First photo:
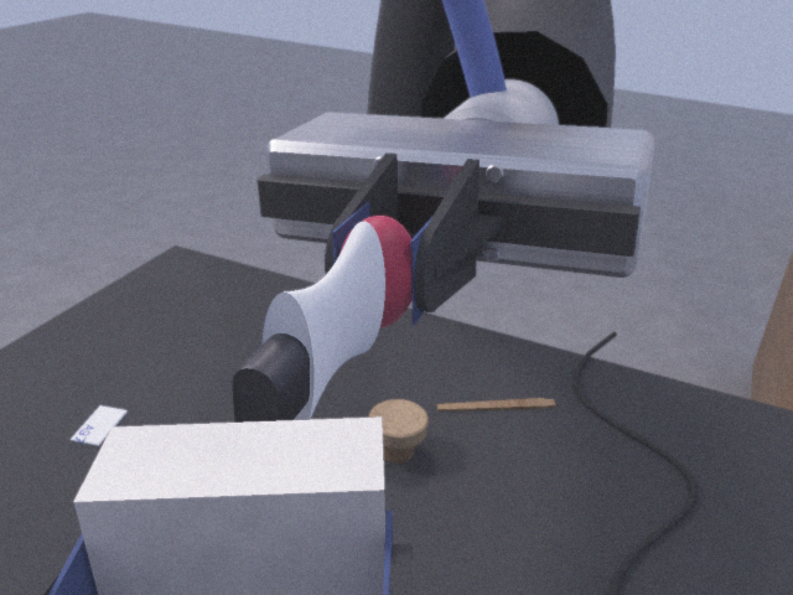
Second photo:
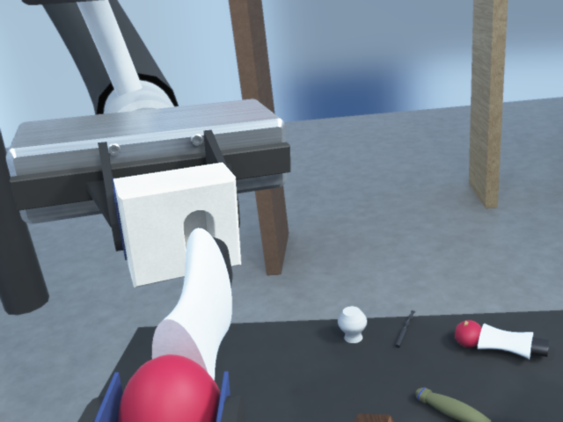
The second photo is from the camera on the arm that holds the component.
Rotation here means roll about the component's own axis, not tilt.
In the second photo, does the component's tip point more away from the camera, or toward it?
Away
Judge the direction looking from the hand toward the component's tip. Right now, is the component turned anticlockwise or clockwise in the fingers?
Anticlockwise
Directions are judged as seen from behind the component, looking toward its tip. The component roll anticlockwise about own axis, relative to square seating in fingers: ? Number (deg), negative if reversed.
5
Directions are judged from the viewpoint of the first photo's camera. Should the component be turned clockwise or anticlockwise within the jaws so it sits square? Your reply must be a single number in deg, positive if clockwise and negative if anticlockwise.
-5
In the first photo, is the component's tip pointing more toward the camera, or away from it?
Toward
